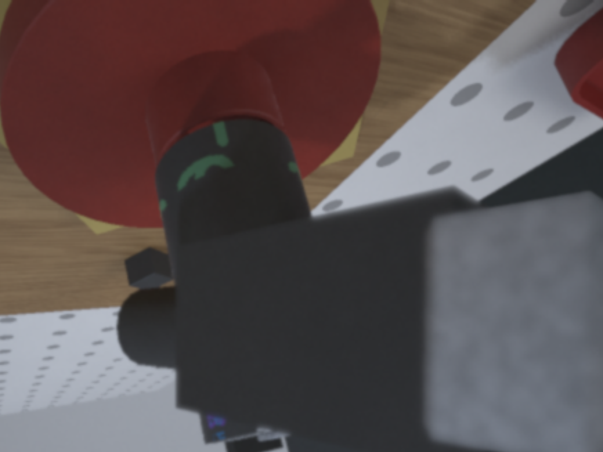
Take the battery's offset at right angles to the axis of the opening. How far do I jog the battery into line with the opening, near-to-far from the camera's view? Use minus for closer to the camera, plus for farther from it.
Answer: +13.6 mm
